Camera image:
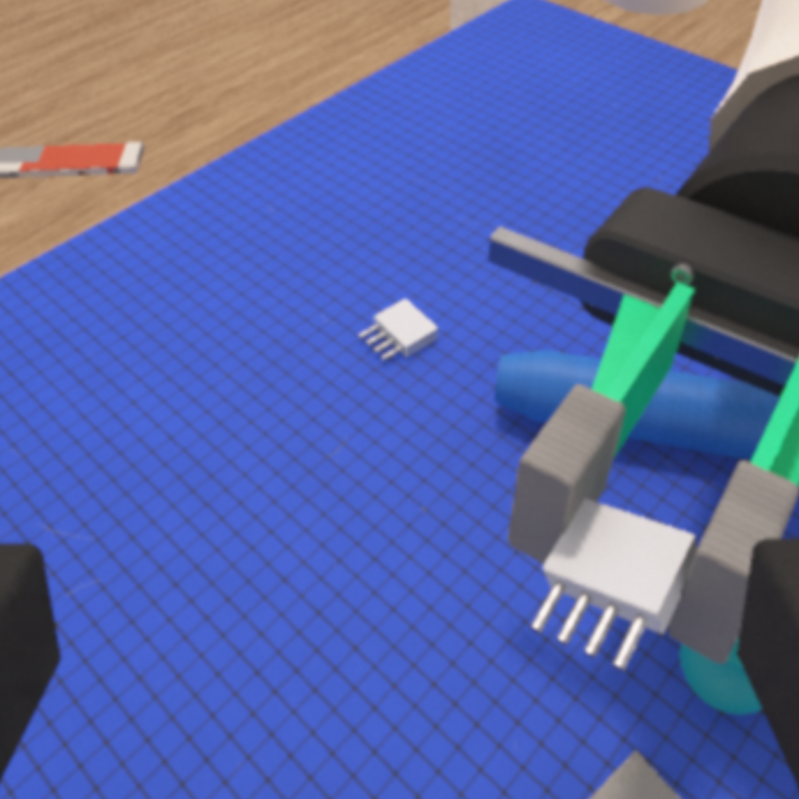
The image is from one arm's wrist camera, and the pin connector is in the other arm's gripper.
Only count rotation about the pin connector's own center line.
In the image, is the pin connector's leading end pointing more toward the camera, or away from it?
toward
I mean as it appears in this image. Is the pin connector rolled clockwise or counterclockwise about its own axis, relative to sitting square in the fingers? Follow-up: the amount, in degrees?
counterclockwise, 18°
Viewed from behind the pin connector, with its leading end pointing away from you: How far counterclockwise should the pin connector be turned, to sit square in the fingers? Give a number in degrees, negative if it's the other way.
18
